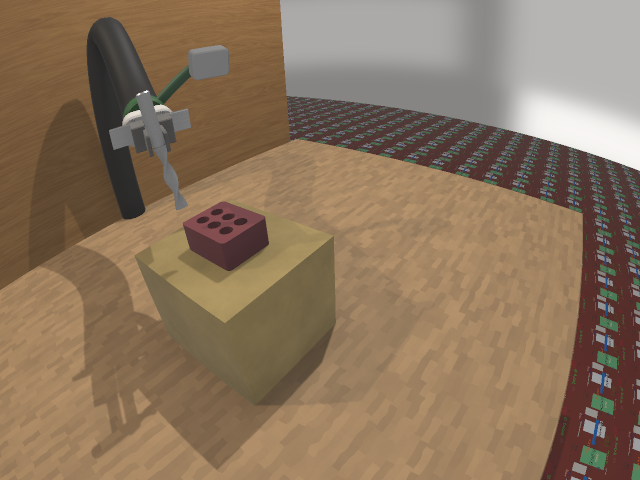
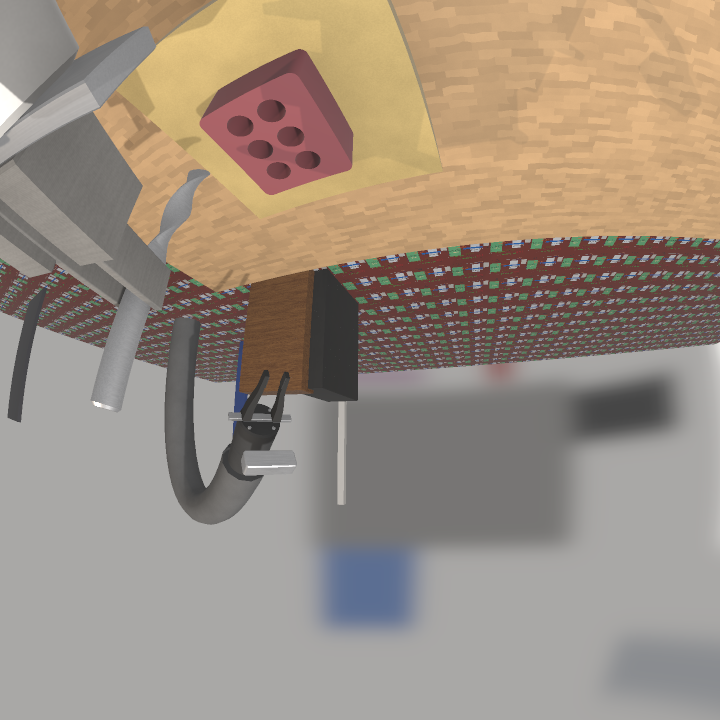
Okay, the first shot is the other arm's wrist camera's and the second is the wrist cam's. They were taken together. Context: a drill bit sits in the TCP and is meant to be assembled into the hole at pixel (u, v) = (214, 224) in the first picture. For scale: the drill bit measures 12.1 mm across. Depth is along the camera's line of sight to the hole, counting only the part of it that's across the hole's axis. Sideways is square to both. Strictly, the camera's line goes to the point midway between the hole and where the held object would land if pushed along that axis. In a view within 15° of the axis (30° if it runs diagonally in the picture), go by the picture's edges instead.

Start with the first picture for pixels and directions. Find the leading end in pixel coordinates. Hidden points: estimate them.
(182, 207)
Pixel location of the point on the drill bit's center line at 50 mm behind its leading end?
(163, 157)
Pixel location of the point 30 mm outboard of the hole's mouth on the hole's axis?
(207, 196)
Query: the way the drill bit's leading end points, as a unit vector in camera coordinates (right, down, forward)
[0.17, 0.82, 0.54]
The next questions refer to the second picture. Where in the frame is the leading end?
(199, 173)
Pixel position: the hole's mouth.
(260, 149)
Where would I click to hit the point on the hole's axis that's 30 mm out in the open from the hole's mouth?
(248, 189)
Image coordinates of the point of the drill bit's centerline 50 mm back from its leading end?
(154, 258)
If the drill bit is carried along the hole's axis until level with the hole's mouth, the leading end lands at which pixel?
(211, 143)
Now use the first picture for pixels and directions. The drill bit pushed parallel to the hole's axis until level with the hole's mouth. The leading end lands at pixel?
(187, 229)
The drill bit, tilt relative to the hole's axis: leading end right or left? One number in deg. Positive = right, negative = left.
+7
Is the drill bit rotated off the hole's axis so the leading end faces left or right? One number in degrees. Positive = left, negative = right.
-7
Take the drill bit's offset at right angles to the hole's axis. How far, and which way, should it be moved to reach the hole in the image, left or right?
25.3 mm right
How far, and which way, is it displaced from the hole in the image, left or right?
25.3 mm left
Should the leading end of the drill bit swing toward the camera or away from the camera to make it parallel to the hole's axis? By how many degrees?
Away, 3°
